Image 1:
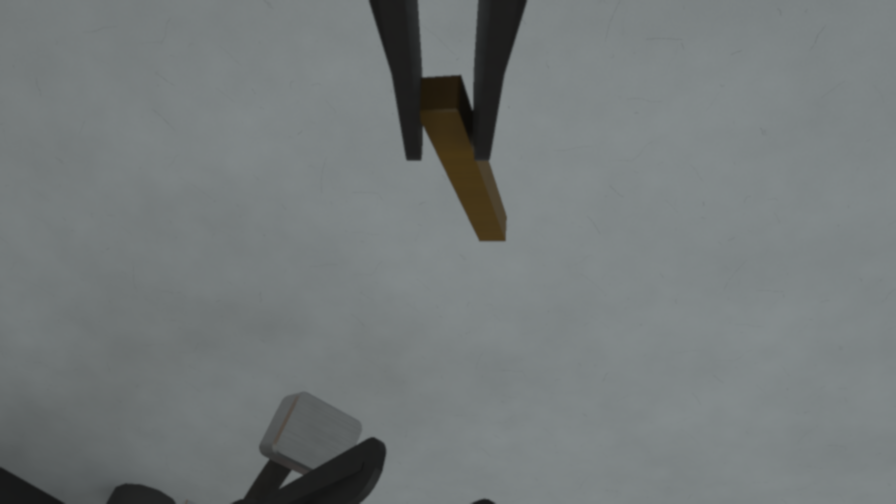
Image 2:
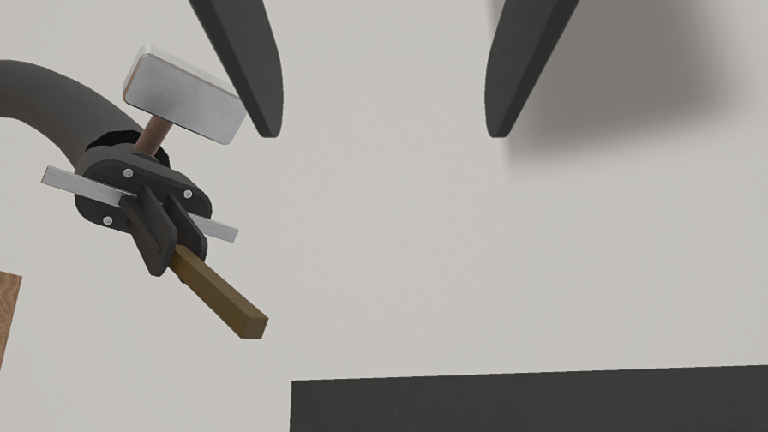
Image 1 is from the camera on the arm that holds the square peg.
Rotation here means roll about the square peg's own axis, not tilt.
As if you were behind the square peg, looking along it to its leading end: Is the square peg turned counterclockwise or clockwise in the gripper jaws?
clockwise
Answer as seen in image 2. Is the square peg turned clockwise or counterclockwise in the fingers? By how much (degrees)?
counterclockwise, 4°
